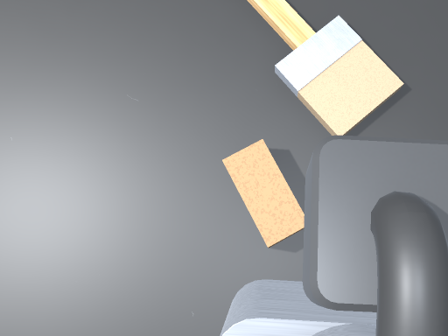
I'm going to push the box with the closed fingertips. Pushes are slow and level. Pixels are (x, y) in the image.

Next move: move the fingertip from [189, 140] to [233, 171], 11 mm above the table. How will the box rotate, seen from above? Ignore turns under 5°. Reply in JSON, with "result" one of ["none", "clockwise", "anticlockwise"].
{"result": "none"}
